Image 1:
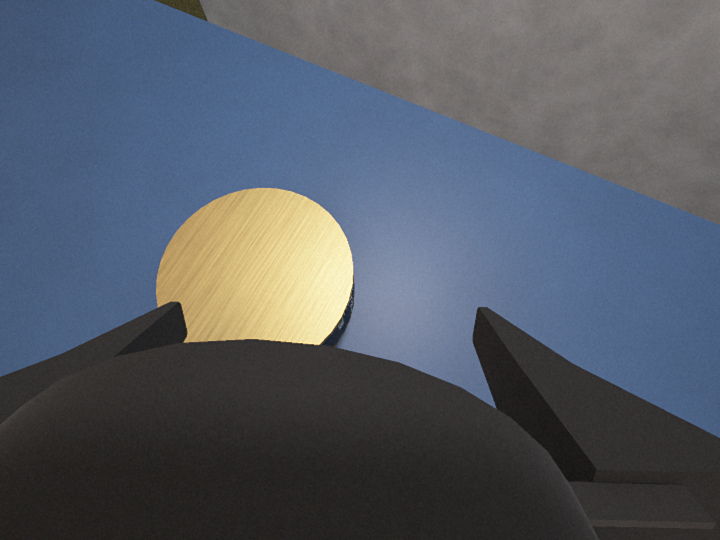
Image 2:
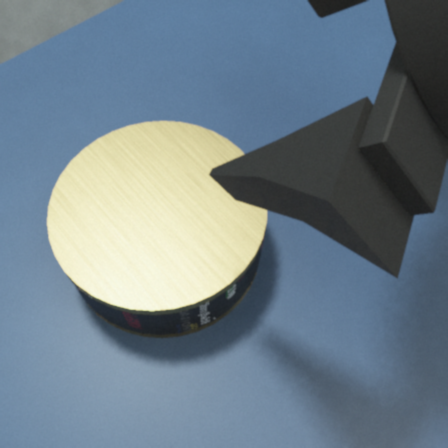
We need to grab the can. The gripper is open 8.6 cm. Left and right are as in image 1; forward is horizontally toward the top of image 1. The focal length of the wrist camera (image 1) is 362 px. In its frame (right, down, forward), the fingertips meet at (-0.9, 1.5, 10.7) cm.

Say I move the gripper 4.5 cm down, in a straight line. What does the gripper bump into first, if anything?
The can

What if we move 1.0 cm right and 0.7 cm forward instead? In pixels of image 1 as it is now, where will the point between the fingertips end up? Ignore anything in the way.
(363, 297)

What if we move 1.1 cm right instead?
(365, 320)
